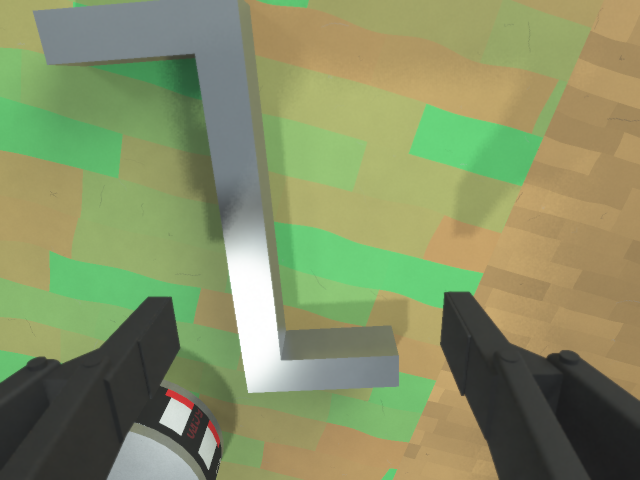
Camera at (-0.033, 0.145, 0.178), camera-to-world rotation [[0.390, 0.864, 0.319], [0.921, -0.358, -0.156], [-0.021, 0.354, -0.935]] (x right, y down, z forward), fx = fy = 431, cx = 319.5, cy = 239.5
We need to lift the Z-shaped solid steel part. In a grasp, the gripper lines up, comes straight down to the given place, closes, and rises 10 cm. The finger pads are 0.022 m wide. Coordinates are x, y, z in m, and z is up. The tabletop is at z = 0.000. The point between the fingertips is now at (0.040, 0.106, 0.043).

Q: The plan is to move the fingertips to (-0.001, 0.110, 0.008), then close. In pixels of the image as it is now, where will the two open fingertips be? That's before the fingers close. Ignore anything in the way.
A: (162, 191) and (399, 185)

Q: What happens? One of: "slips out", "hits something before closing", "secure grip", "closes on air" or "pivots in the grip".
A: secure grip
